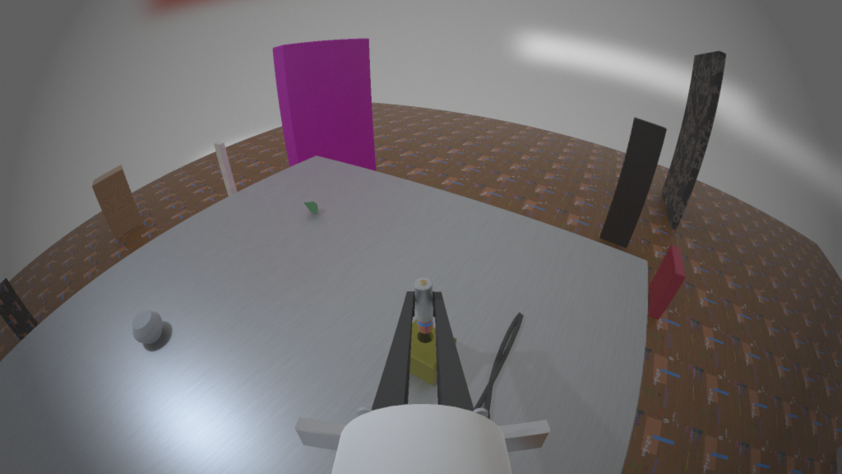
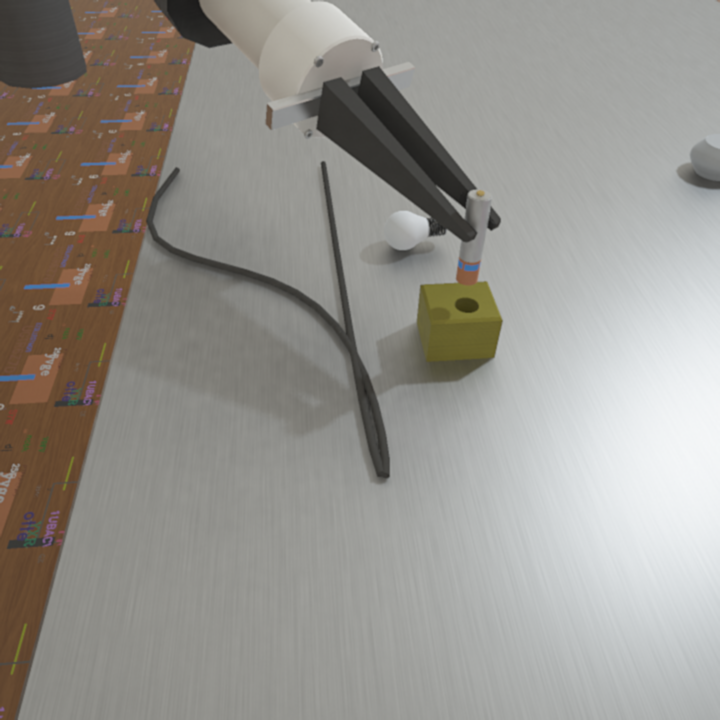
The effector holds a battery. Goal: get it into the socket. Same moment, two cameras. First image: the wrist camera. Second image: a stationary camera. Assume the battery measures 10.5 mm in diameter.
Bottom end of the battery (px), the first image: [425, 327]
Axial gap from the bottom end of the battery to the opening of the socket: 13.8 mm
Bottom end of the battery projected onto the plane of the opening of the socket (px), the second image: [462, 302]
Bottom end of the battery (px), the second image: [466, 279]
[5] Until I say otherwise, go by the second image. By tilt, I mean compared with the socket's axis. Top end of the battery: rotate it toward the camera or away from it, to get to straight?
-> Toward
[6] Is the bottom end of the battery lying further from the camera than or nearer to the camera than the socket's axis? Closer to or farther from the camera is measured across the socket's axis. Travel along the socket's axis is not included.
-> Further
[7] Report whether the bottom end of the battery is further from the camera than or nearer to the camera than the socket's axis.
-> Further
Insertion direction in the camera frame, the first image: [0.00, 0.82, 0.58]
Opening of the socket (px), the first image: [425, 336]
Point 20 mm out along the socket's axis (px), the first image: [425, 319]
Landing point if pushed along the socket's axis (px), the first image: [425, 339]
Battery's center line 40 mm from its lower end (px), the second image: [478, 203]
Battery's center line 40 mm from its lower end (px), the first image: [423, 287]
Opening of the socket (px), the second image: [466, 305]
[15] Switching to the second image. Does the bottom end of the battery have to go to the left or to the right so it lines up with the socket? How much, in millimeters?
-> Right, 2.1 mm
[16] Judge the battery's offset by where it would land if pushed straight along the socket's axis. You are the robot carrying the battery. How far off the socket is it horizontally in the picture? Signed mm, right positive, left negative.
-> -2.1 mm
